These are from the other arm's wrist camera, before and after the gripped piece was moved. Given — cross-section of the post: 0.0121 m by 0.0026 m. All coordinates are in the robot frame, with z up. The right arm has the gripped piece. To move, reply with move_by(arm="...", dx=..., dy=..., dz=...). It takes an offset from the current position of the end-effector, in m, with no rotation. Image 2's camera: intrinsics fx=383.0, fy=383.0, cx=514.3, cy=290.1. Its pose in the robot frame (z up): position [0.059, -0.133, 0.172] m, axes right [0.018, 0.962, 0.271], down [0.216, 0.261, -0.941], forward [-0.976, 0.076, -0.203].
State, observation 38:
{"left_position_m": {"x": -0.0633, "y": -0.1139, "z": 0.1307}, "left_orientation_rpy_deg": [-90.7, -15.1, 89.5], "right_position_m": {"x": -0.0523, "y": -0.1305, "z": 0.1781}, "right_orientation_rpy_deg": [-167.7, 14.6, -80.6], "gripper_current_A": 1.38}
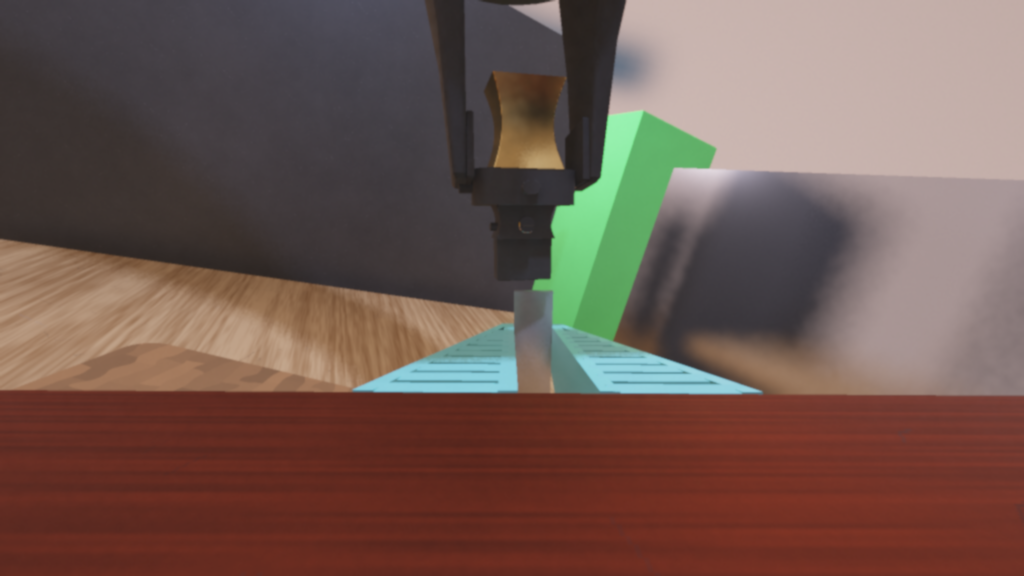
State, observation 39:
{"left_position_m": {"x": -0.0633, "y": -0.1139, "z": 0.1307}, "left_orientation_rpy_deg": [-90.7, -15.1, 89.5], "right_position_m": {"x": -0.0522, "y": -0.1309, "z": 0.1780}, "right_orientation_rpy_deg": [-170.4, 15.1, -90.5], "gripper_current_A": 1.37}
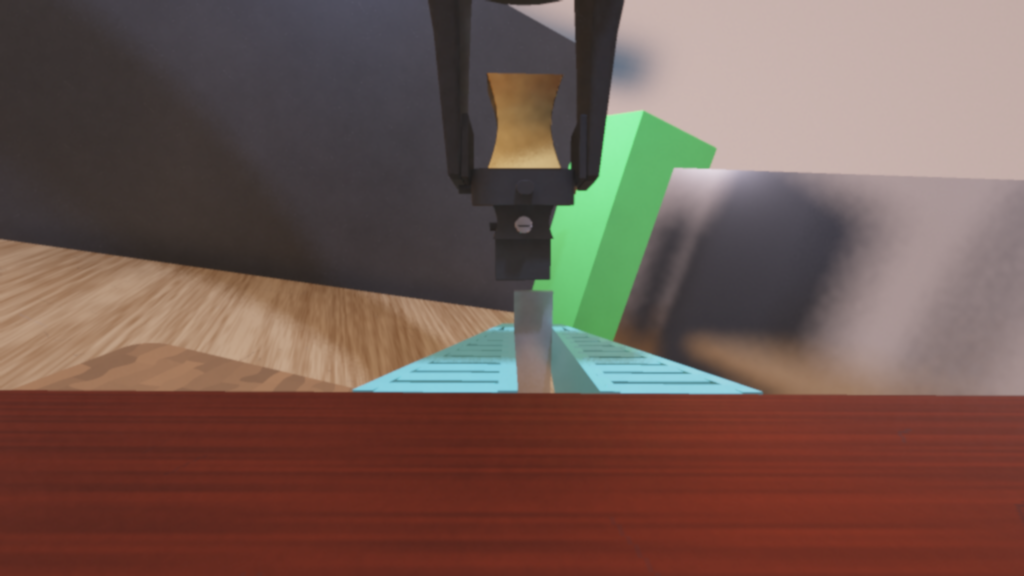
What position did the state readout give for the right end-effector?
{"x": -0.0522, "y": -0.1309, "z": 0.1780}
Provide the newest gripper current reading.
1.37 A
